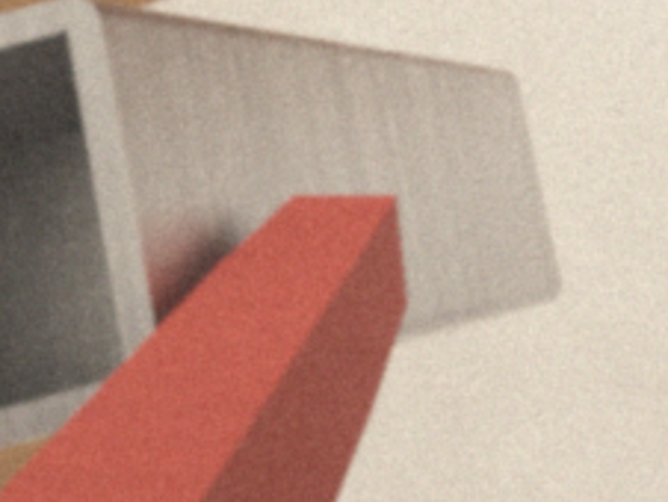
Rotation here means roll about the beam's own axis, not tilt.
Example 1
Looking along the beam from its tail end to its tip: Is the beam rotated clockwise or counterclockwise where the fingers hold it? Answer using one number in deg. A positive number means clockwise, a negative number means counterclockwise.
-16

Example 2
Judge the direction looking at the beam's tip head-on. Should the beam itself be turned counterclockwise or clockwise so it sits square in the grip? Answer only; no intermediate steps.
counterclockwise

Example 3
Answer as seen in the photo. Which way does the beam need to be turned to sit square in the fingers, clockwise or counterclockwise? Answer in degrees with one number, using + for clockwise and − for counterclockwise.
16

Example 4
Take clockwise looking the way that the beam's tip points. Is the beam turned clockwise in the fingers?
no
